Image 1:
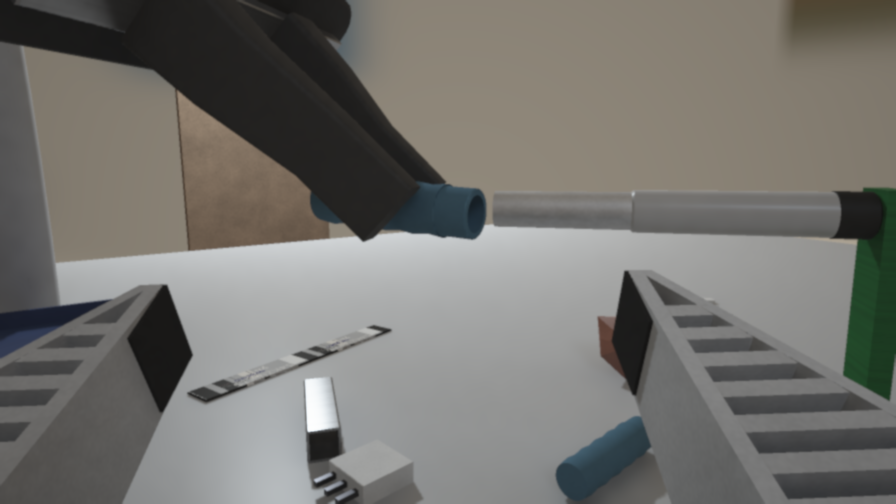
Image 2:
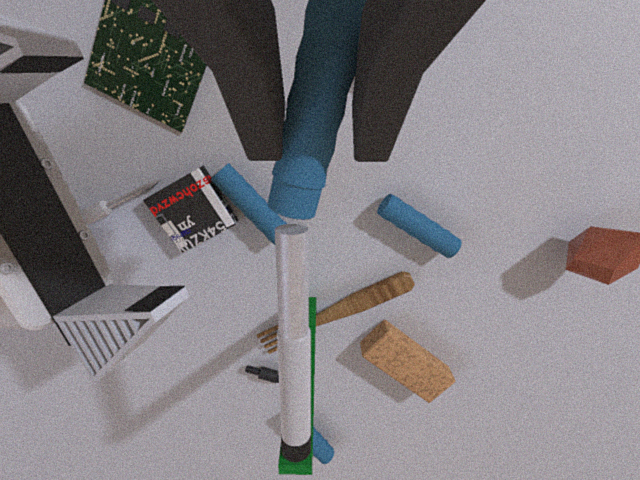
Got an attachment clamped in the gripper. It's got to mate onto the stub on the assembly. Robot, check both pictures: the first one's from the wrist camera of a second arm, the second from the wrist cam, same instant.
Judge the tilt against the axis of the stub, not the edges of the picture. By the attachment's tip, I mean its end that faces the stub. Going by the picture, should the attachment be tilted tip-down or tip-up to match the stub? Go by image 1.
tip-up
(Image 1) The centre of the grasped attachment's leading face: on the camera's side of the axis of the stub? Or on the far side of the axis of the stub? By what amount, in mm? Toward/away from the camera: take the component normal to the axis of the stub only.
far side, 0.1 mm
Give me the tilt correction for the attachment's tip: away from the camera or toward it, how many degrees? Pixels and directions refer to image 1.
Away from the camera, 14°
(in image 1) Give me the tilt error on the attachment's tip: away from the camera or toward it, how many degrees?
Toward the camera, 14°
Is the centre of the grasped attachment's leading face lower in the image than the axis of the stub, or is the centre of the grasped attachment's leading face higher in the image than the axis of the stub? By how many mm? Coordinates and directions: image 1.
lower, 1.7 mm
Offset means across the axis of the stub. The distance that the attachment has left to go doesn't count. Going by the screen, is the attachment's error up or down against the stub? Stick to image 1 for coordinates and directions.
The error is down on the screen.
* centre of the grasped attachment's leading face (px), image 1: [476, 214]
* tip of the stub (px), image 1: [495, 208]
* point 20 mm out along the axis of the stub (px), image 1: [427, 207]
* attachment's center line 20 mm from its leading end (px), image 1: [416, 207]
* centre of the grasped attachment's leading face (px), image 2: [291, 209]
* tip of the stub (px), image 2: [291, 229]
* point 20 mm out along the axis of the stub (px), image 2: [290, 161]
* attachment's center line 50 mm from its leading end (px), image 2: [336, 21]
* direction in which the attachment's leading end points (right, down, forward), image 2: [-0.25, 0.88, 0.39]
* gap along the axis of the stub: 5.6 mm
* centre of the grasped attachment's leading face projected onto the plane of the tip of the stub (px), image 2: [291, 227]
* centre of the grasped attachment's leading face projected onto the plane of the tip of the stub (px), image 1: [495, 214]
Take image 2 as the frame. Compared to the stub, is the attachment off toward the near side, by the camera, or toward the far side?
Toward the far side, 1.7 mm.
